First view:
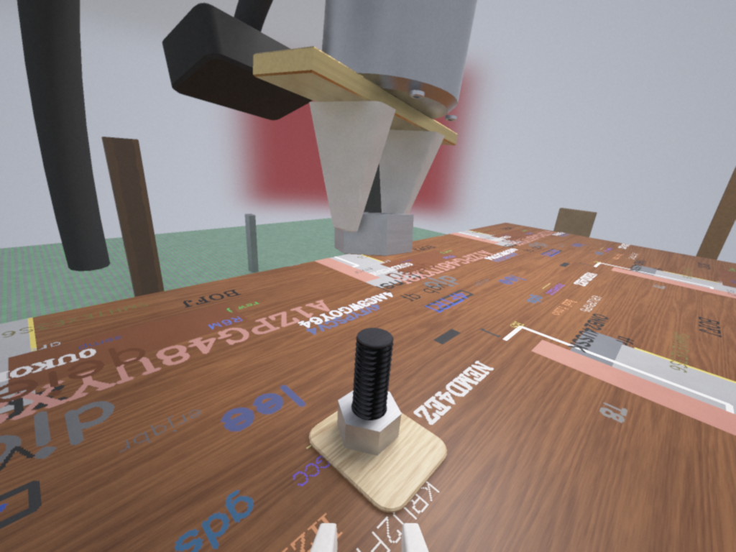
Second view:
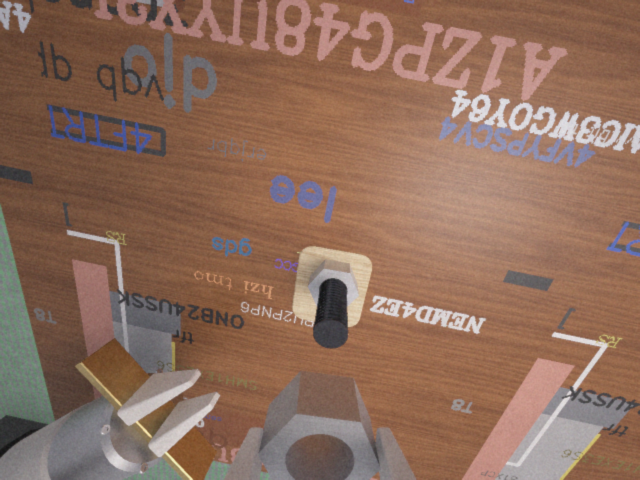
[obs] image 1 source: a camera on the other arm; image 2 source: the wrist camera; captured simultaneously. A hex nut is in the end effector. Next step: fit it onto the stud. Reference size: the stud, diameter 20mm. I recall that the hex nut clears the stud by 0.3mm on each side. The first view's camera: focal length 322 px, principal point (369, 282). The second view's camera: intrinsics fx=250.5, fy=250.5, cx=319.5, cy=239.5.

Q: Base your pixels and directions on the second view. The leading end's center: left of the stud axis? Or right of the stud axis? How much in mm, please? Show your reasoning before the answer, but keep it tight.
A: Leading end at (319, 410), stud at (330, 335)
Gap along the axis ≈ 45.5 mm
Pushed straight on, it lands at (327, 328)
Its miss has a component of 3.9 px left
Scale that way ≈ 1.87 px/mm
Offset = 3.9 / 1.87 = 2.1 mm
So: left, 2.1 mm
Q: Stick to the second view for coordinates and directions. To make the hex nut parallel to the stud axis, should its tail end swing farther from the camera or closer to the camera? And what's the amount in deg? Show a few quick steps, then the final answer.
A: If it were straight, the hex nut would be seen about 54° from end-on
It's seen about 47° from end-on
Its tail end leans 54 - 47 = 7° closer to the camera, so its leading end points farther from the camera
So: farther, 7°
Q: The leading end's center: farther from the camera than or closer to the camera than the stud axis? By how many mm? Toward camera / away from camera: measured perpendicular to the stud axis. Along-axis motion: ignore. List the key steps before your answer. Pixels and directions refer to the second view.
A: The second view: leading end at (319, 410), stud at (330, 335)
The first view: leading end at (372, 250), stud at (375, 336)
Let g be the gap along the axis, d the offset away from the second view's camera, and s the offset to the right in the second view
s ≈ -2.1 mm
In the second view it looks 25.9 mm out along the axis: 0.64 g + 0.77 d + 0.01 s = 25.9
In the first view it looks 39.6 mm out along the axis: 0.87 g - 0.27 d + 0.42 s = 39.6
Solving: g = 45.3 mm, d = -4.0 mm
So: closer, 4.0 mm
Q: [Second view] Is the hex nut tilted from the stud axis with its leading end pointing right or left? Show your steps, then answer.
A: Leading end at (319, 410)
10 mm back along its center line: (319, 438)
If it were straight, that would be at (317, 440)
The difference has a component of 2.4 px right
At about 3.09 px/mm, that's 2.4 / 3.09 = 0.8 mm
Its tail end leans asin(0.8 / 10) = 5° that way, so its leading end points left
So: left
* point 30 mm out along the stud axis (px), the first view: (379, 282)
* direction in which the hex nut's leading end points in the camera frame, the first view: [-0.02, 0.97, 0.23]
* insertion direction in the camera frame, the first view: [-0.07, 0.93, 0.35]
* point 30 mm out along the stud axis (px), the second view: (327, 383)
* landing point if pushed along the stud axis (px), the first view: (366, 334)
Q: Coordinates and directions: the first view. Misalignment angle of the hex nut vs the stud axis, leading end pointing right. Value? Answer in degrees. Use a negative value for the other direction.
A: 3
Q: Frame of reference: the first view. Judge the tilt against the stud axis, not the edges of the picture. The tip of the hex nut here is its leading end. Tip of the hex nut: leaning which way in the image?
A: Right
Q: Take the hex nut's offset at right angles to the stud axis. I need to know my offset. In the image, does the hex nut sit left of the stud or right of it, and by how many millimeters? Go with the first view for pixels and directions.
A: Left of it, 4.8 mm
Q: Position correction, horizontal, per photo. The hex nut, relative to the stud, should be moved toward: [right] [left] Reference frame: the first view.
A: Right
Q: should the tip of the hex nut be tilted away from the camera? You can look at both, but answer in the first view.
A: yes
